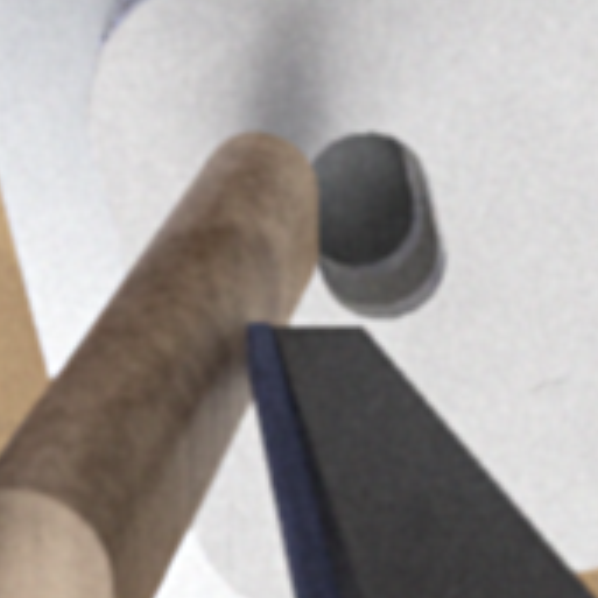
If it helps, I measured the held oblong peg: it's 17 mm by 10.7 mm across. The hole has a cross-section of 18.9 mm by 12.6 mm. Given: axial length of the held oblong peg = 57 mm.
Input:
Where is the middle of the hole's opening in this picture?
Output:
[374, 226]

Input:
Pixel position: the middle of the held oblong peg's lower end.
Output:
[260, 217]

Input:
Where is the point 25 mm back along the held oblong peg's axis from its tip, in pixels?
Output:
[182, 350]

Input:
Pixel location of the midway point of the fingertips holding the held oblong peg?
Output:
[120, 345]

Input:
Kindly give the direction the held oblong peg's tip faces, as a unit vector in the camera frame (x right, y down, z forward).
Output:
[0.33, -0.30, 0.89]

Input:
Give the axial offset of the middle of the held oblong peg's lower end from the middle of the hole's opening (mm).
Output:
9.5 mm

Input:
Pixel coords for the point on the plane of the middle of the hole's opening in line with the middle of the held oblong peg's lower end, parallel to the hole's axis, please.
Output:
[253, 194]

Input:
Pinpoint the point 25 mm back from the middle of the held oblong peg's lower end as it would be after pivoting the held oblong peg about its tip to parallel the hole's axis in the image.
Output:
[282, 294]

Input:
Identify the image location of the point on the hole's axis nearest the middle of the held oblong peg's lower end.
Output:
[389, 251]

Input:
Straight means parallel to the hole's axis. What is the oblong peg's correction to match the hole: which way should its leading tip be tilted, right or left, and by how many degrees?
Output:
Left, 18 degrees

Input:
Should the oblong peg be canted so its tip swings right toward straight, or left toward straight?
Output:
Left

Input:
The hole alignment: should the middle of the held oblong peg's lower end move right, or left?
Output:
right

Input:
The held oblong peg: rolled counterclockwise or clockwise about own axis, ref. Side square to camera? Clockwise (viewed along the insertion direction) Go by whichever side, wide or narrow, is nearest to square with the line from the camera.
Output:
counterclockwise

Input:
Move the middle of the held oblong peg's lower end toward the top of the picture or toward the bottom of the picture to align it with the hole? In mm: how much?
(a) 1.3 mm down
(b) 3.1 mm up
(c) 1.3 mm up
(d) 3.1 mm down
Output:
d

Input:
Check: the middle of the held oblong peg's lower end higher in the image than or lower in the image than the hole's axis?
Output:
higher

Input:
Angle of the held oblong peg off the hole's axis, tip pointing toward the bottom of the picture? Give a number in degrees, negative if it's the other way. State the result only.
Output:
-12

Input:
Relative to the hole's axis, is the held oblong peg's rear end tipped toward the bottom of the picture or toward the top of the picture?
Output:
down

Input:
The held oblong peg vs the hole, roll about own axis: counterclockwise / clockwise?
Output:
clockwise

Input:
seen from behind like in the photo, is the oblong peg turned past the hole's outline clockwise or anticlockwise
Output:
clockwise
